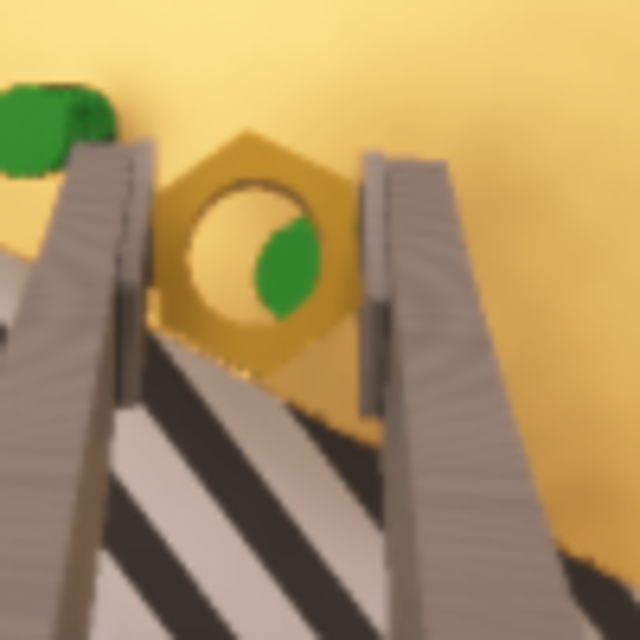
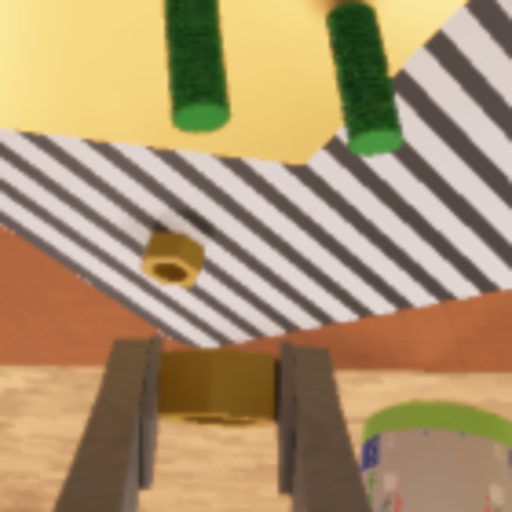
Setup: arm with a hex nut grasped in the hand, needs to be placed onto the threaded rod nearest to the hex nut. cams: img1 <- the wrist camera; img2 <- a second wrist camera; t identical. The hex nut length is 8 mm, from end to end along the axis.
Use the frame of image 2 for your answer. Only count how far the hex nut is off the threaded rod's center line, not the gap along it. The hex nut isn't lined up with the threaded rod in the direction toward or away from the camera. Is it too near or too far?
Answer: Too far
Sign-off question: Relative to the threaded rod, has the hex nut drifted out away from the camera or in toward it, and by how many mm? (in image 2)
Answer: Out away from the camera, 4.7 mm
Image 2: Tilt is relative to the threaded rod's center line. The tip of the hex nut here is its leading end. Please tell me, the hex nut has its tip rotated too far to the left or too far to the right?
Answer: Too far to the right.
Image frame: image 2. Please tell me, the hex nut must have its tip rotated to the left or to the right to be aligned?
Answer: To the left.
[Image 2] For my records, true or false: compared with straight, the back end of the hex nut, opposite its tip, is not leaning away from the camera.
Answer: False
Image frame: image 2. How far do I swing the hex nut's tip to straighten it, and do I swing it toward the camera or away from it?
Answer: 9°, away from the camera
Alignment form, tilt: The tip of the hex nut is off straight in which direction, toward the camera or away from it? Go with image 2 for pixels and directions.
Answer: The tip is off straight by 9° toward the camera.
